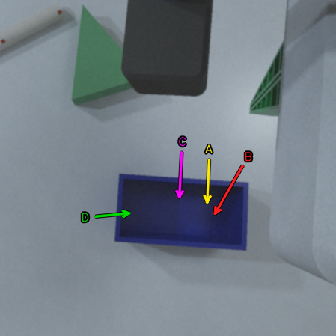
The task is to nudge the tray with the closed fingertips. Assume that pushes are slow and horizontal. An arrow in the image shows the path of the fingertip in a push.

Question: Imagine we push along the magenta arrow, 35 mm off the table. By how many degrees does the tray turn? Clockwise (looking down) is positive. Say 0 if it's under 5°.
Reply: 0
